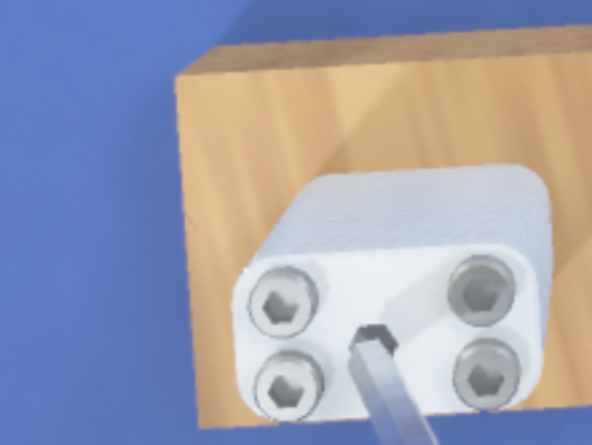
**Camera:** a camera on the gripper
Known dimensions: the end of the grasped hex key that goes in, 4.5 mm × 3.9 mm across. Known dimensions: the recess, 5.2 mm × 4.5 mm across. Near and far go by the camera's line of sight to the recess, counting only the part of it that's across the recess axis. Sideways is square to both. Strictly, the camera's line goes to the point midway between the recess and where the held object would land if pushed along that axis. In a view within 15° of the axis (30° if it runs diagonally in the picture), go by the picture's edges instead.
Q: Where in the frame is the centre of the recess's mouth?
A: (373, 346)

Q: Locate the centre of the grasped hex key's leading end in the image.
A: (368, 359)

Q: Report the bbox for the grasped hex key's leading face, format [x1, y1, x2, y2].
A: [346, 338, 389, 380]

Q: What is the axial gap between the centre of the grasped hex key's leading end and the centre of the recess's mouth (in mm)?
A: 2.9 mm

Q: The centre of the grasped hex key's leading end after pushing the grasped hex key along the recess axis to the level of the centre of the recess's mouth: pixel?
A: (373, 346)

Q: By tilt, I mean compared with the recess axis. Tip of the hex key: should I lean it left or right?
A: Right.

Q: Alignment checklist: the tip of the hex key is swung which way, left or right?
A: left

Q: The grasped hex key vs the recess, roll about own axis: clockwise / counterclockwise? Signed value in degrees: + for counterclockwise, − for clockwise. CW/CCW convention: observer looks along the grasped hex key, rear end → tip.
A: 1

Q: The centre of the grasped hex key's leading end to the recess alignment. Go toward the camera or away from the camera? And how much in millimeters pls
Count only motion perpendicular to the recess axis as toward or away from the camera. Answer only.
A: 0.0 mm
